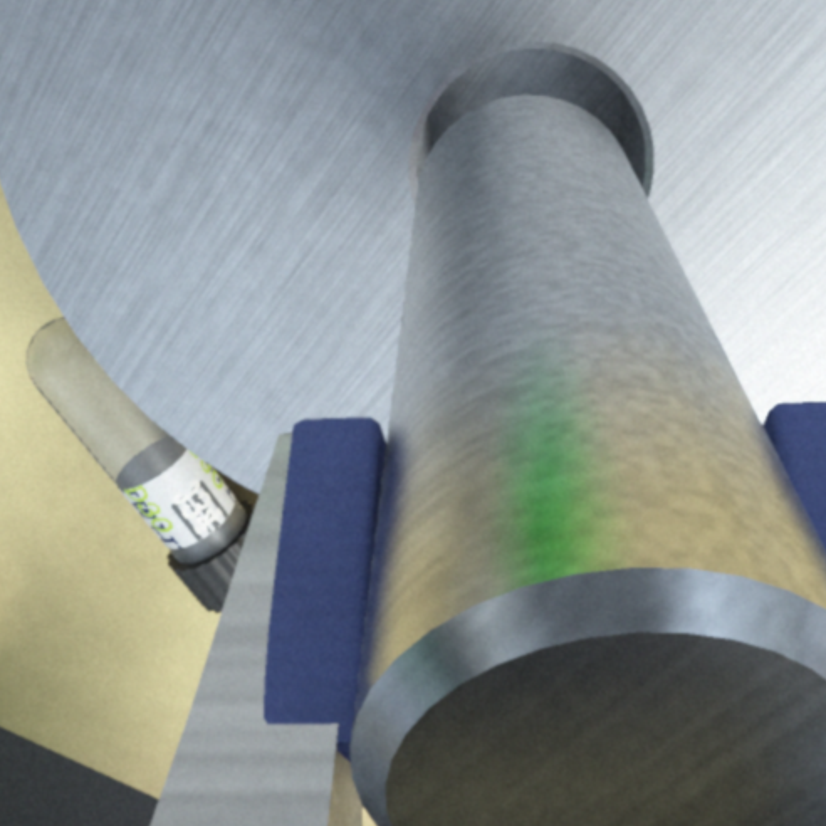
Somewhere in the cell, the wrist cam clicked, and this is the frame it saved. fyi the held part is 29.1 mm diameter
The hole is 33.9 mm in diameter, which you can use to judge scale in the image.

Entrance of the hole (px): [530, 173]
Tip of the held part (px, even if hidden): [523, 203]
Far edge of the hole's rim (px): [539, 279]
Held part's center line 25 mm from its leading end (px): [537, 281]
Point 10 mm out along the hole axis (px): [532, 196]
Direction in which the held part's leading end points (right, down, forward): [-0.01, -0.56, 0.83]
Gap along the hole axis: 12.5 mm
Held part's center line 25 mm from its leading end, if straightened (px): [529, 279]
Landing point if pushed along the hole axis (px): [521, 173]
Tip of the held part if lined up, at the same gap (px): [533, 202]

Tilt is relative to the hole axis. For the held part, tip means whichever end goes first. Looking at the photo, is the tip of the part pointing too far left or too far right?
It's pointing too far left.

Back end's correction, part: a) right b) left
b

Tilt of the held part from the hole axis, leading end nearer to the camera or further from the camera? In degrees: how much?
0.7 degrees nearer
